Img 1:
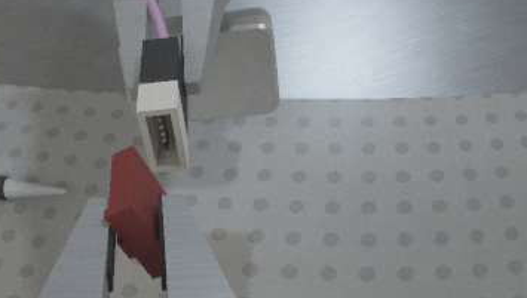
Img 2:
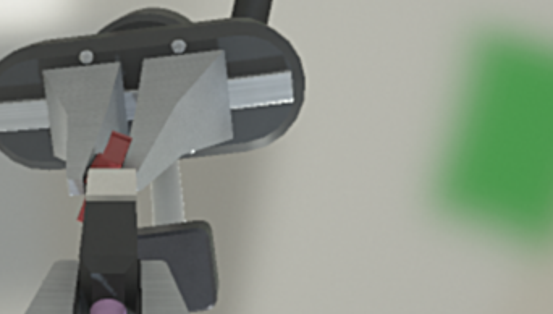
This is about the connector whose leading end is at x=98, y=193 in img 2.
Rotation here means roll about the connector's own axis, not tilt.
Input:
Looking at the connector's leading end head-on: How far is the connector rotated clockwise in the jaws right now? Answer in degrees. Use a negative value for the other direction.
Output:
26.8
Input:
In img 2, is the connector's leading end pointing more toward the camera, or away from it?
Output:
Toward
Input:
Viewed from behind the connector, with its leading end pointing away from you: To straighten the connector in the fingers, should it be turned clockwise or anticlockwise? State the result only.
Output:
Clockwise
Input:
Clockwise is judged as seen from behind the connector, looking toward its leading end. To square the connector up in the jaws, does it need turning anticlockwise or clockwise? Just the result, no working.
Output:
Clockwise
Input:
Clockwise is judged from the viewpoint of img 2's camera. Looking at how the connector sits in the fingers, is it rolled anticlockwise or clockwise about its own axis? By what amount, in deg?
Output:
26.8 deg clockwise
